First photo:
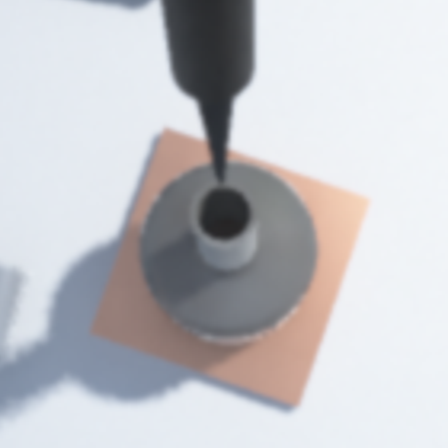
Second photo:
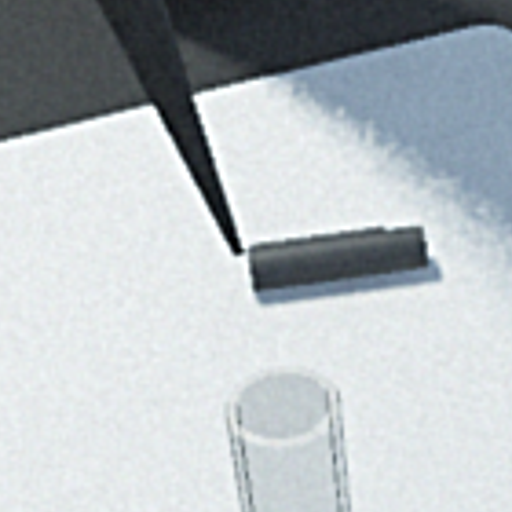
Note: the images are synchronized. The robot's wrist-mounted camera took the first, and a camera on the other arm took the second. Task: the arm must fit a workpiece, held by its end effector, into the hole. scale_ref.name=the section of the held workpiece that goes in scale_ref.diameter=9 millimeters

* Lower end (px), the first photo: (220,180)
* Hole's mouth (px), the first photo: (223,213)
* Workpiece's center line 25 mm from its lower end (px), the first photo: (217,132)
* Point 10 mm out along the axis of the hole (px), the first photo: (222,207)
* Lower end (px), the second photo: (238,252)
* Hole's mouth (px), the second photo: (282,405)
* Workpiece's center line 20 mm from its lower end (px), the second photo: (186,131)
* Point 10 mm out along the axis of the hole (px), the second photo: (275,352)
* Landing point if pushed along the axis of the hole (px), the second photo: (259,407)
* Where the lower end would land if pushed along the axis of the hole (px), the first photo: (223,200)
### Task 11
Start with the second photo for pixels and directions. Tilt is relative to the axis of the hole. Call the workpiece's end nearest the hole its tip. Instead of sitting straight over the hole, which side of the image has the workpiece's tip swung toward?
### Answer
Right
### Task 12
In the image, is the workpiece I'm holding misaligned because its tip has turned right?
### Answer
Yes
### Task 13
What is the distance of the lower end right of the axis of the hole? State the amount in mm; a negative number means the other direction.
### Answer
-3.2
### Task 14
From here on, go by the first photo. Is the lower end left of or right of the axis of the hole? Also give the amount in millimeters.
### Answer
0.0 mm
